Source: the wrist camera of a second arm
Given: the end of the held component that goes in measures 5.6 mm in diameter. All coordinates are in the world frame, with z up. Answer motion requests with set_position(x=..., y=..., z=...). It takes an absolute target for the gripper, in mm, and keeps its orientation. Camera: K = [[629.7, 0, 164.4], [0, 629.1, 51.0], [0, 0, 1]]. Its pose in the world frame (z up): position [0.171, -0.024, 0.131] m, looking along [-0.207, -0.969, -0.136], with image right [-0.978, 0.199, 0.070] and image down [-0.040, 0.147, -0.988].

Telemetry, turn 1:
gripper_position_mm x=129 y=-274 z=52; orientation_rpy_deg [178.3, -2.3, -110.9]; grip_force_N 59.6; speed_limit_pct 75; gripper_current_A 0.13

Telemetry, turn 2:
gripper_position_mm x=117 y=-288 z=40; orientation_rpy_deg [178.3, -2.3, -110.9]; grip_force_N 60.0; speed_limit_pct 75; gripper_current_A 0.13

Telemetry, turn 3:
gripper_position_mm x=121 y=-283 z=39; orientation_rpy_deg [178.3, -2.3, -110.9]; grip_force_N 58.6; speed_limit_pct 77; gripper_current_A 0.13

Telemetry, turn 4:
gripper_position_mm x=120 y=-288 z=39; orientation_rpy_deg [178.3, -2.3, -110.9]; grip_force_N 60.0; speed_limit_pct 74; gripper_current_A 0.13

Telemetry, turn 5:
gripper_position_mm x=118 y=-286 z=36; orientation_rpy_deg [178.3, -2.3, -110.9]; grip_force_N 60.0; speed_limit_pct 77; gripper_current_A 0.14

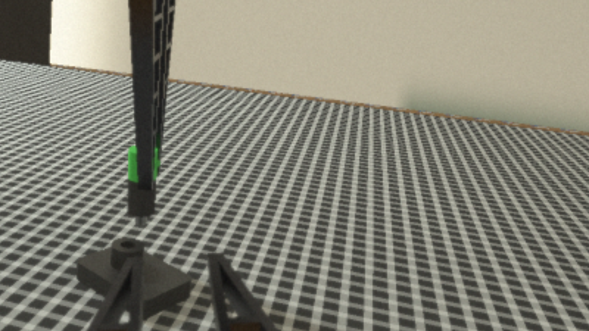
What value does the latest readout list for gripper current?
0.14 A
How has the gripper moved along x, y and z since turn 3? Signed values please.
x=-3 y=-3 z=-3
